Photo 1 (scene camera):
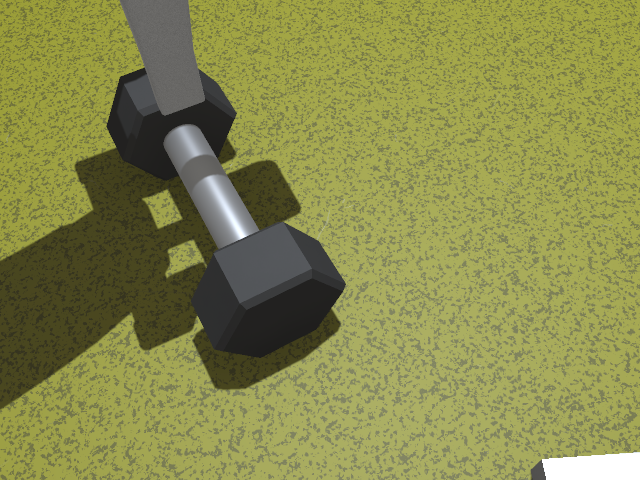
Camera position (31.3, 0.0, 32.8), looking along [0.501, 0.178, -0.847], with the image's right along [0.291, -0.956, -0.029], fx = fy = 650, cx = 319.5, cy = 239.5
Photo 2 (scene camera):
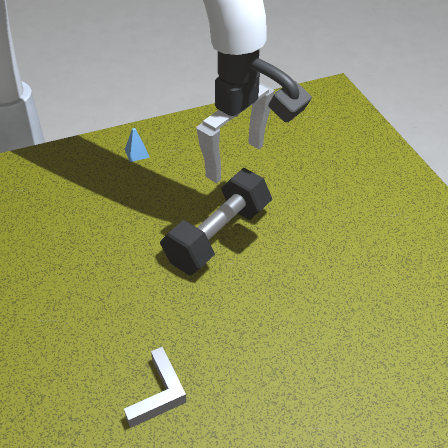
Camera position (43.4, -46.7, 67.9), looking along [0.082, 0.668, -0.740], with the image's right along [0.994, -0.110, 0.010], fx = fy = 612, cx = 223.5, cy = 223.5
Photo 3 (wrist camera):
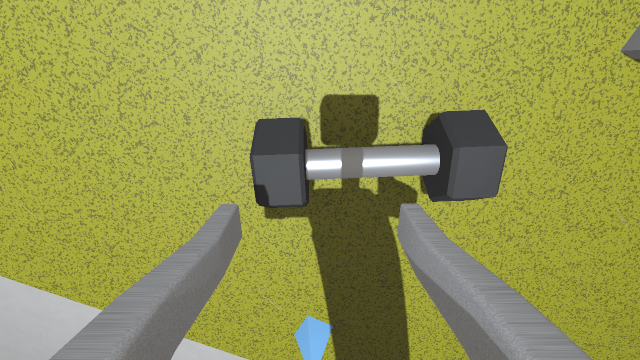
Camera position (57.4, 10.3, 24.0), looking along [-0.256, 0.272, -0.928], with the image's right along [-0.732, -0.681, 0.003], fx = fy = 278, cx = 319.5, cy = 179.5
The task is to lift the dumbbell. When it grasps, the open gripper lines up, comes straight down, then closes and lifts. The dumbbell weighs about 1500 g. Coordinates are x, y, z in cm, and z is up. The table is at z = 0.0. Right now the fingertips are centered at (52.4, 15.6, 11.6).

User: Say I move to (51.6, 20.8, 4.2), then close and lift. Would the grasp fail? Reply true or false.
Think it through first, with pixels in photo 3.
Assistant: Open fingertips: (233, 221) and (332, 221)
Their height above the table: 4.2 cm
Way in: clear.
Between the pads: nothing. They close 0.3 cm to the side of it.
Answer: true

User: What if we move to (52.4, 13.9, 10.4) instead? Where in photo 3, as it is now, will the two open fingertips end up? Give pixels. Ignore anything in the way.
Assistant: (266, 189) and (417, 188)

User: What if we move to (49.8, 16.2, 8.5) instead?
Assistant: (280, 227) and (405, 227)
